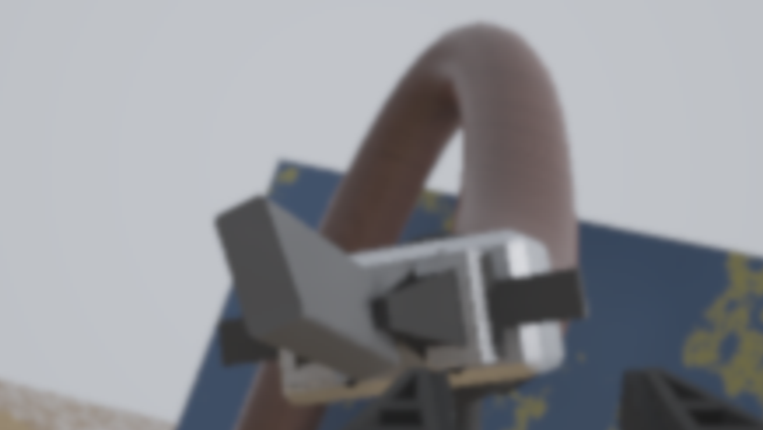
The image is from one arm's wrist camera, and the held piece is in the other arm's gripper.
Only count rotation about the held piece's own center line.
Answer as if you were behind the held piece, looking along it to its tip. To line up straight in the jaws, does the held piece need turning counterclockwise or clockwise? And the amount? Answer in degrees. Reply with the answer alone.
counterclockwise, 17 degrees
